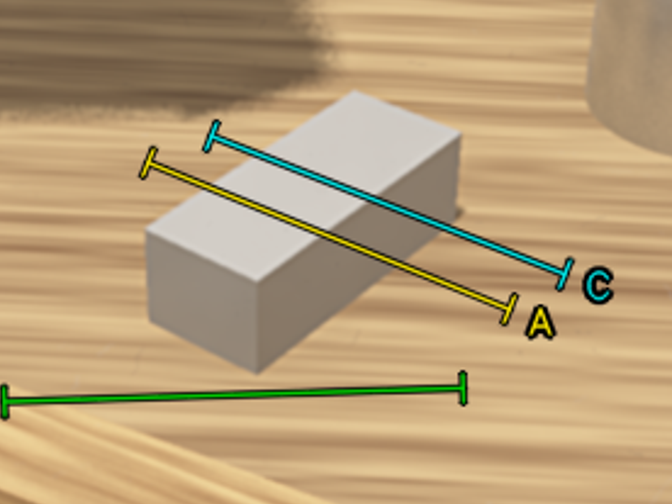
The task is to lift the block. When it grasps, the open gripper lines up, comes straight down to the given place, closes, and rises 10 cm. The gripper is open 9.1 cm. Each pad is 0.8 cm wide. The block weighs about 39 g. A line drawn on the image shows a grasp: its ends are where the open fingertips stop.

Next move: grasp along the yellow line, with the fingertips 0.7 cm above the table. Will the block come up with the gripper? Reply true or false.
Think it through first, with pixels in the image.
Open fingertips: [148, 162] and [509, 309]
Way in: clear.
The fingers overlap it by 1.5 cm from their tips.
Width at the pads: 2.7 cm
Once gripped, the pads press on it head-on.
Weight: about 39 g
Center of mass: [308, 225], 0.4 cm horizontally from the middle of where it's gripped
The pads can hold that.
Answer: true
